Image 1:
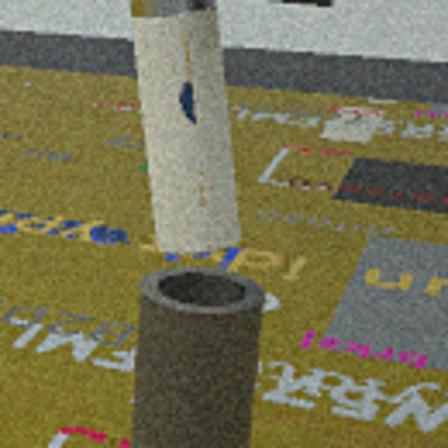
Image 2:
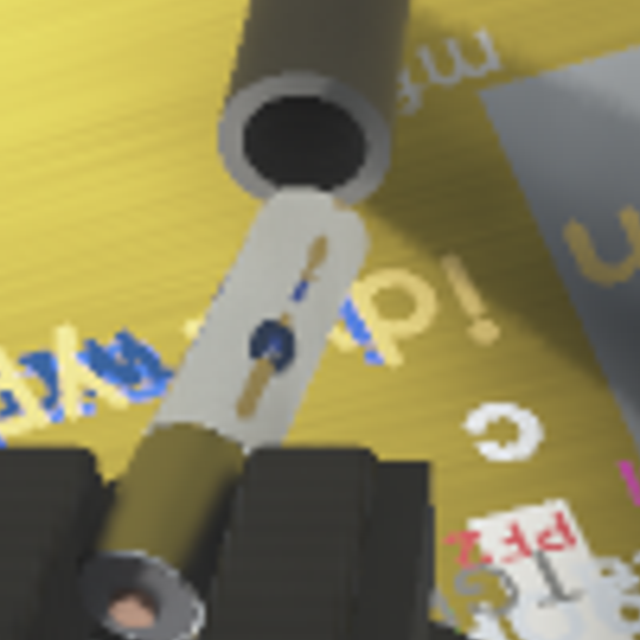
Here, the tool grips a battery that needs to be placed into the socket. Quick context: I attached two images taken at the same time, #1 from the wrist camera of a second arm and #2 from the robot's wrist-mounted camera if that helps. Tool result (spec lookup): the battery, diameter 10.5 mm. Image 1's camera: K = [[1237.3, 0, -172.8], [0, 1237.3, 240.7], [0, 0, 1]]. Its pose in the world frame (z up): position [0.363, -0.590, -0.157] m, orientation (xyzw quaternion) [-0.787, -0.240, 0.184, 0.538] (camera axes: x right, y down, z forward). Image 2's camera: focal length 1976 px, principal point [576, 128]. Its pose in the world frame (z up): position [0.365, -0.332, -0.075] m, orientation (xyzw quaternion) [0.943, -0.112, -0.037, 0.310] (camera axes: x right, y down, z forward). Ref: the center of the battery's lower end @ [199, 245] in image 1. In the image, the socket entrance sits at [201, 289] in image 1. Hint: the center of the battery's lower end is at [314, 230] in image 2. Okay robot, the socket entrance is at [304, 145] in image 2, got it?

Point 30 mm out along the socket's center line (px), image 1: [219, 72]
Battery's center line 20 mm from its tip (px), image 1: [182, 94]
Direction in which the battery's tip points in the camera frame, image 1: [0.17, 0.96, 0.21]
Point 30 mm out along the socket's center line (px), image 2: [263, 365]
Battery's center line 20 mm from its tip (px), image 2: [242, 379]
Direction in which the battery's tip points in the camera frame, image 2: [0.20, -0.59, 0.78]
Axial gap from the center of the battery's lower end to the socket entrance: 7.9 mm
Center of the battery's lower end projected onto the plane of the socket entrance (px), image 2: [322, 177]
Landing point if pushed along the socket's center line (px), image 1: [194, 300]
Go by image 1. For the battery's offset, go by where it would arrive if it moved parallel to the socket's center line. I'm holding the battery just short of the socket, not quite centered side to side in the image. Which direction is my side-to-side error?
Leftward.
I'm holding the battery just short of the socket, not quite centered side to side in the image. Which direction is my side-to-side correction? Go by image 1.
Rightward.
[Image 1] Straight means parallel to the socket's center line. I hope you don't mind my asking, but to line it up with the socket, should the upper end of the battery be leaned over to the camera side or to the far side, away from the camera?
Camera side
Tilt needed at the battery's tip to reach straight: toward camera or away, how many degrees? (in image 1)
Away, 6°
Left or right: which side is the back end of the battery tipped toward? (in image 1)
Left
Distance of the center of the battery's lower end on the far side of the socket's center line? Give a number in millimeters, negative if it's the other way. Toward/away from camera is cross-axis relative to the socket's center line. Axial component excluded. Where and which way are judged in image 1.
-4.1
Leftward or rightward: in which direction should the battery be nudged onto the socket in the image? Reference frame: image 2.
Leftward
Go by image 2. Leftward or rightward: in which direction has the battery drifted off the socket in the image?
Rightward
